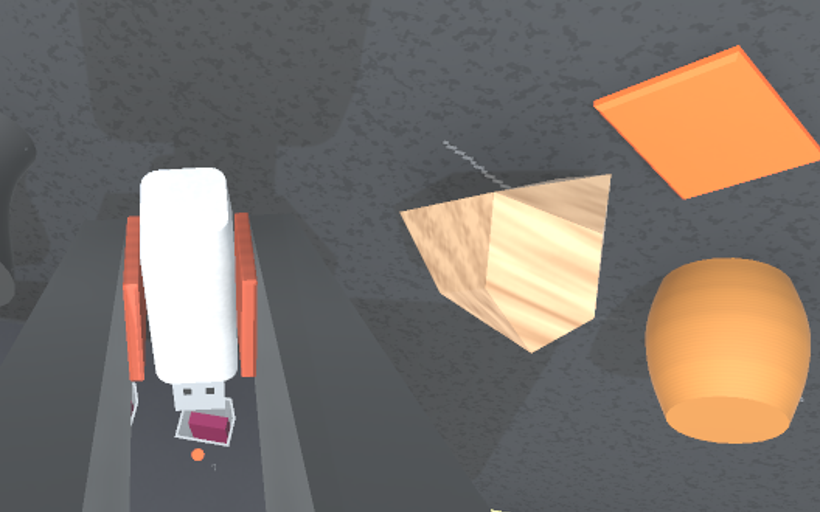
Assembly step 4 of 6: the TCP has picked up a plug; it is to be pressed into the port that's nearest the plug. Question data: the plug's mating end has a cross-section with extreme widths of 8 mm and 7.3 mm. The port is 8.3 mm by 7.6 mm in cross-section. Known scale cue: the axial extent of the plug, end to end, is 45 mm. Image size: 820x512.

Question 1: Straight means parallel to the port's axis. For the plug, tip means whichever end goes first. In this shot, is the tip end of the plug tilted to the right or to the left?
It's tilted to the left.
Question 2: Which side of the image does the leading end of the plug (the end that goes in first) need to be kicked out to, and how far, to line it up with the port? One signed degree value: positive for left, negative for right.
-7°
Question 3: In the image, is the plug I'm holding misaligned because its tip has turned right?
No
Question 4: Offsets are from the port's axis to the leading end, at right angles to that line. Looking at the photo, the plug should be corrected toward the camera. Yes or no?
Yes
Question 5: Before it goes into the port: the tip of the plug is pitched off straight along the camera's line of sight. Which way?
Toward the lens
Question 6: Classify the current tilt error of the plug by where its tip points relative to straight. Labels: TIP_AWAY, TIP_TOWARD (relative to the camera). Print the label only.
TIP_TOWARD
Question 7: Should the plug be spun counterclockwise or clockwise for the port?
Clockwise
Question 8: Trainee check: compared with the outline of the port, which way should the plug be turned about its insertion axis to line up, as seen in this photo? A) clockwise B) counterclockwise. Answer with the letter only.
A
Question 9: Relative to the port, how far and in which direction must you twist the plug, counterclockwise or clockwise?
Twist it 16° clockwise.
